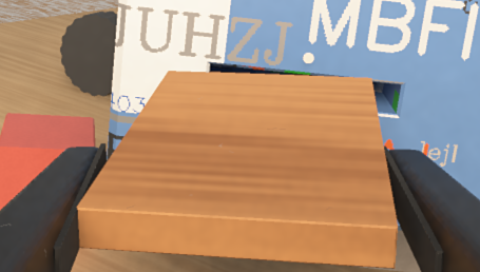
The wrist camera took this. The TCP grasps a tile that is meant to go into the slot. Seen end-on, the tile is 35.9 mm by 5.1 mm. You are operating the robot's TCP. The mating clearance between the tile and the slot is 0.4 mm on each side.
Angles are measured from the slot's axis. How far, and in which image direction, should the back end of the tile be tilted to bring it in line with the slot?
7° to the right
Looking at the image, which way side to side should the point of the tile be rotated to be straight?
Left
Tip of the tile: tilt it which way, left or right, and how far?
7° to the left
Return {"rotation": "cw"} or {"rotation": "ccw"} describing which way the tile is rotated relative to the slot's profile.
{"rotation": "ccw"}
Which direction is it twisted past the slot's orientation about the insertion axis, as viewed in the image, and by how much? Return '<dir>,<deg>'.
counterclockwise,6
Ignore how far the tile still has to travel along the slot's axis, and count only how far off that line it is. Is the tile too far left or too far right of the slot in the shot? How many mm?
Left, 6 mm
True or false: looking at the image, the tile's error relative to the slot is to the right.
False
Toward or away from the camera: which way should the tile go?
Away from the camera
